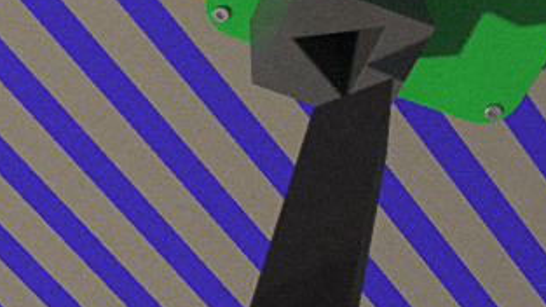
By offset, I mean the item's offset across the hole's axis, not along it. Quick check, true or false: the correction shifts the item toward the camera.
True
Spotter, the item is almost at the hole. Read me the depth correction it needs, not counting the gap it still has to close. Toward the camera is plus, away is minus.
+4 mm
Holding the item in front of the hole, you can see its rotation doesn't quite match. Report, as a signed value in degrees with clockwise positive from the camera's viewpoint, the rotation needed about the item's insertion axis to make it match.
+22.0 degrees
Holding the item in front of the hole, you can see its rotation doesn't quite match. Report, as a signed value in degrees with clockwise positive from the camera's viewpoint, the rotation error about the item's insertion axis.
-22.0 degrees
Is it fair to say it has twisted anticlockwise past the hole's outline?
Yes
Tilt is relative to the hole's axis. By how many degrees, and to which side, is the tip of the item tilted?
12.3° to the right
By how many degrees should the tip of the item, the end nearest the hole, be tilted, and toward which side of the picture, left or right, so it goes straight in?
12.3° to the left
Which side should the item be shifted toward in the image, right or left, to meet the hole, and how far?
Left, 2 mm
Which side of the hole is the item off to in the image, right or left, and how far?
Right, 2 mm
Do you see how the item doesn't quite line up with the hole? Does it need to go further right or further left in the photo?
It needs to go further left.
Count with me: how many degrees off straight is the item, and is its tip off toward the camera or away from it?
4.3 degrees, away from the camera.
